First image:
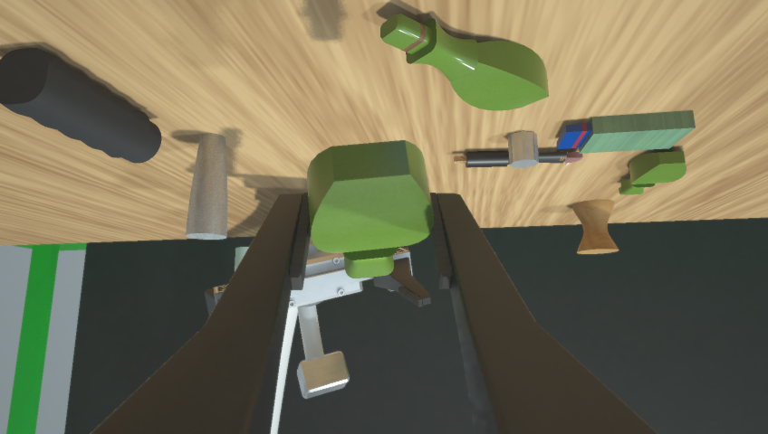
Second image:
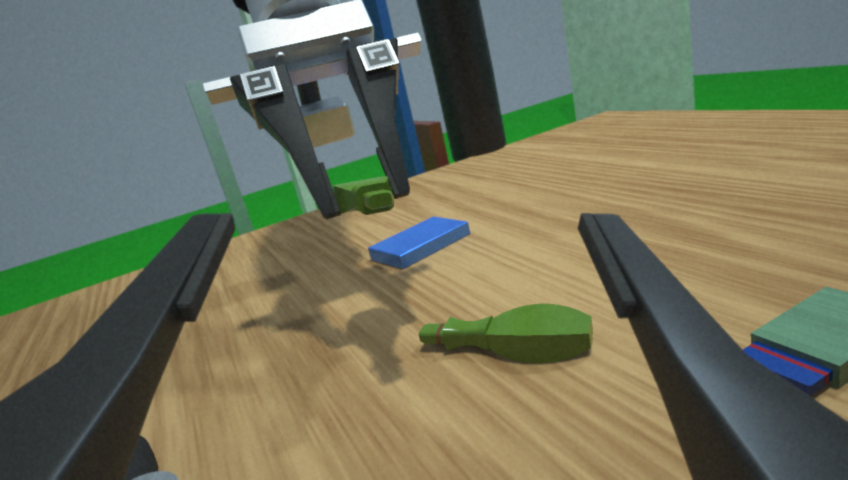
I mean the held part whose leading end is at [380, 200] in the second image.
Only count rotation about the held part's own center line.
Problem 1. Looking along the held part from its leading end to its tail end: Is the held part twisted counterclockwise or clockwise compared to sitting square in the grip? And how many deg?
5.9° clockwise
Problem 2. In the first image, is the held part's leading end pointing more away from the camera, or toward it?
away
